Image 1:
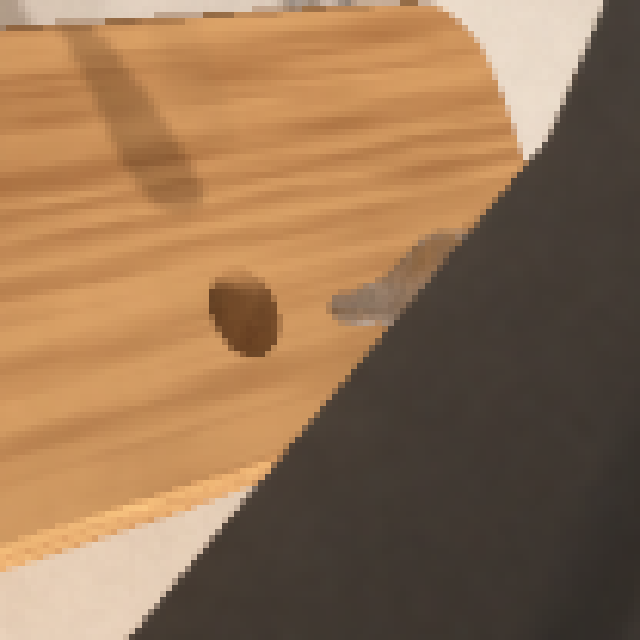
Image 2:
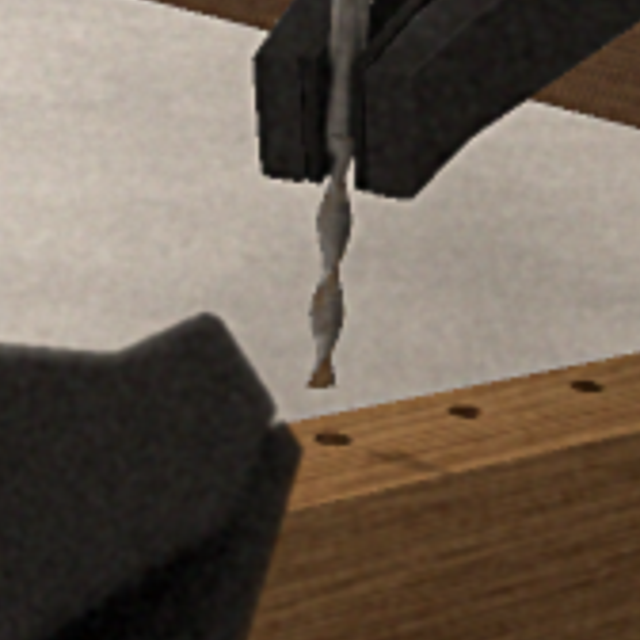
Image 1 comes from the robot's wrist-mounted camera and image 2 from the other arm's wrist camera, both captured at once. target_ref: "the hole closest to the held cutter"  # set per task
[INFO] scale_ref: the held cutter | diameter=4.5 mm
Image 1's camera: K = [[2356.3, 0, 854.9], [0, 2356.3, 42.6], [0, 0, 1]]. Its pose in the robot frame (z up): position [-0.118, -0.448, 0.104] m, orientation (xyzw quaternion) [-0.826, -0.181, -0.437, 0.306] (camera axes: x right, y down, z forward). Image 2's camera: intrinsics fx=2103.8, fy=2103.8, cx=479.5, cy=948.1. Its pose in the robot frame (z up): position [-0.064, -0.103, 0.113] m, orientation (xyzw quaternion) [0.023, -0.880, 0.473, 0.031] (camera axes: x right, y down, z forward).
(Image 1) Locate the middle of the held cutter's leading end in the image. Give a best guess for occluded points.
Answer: (357, 308)

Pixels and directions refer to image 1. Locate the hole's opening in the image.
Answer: (245, 312)

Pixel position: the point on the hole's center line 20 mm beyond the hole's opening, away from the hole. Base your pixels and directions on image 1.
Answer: (523, 197)

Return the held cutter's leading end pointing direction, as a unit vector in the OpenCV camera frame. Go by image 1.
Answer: [-0.81, 0.35, 0.48]

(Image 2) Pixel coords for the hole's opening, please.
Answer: (333, 439)

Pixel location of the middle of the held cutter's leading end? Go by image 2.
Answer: (320, 385)

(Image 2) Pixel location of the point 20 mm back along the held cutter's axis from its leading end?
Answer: (333, 229)

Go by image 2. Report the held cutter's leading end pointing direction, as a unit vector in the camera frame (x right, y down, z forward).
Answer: [-0.12, 0.84, 0.52]

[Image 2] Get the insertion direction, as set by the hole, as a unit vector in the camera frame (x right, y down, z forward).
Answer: [-0.08, 0.83, 0.55]

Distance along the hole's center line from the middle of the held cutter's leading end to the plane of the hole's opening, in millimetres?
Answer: 7 mm

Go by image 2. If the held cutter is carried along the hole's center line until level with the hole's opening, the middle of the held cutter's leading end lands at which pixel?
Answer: (319, 435)

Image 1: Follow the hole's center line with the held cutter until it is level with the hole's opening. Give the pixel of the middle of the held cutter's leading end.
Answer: (266, 345)

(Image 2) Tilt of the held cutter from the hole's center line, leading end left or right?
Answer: Left

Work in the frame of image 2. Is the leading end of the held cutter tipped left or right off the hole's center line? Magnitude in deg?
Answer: 2.6 deg left

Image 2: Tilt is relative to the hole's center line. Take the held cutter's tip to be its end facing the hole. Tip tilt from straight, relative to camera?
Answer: 1.6° toward the camera.

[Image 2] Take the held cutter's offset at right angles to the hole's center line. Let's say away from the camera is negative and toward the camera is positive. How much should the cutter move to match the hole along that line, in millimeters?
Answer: +1 mm

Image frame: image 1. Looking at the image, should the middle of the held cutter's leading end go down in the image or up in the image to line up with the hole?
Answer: Up

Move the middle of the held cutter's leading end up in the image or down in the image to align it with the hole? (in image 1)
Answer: Up
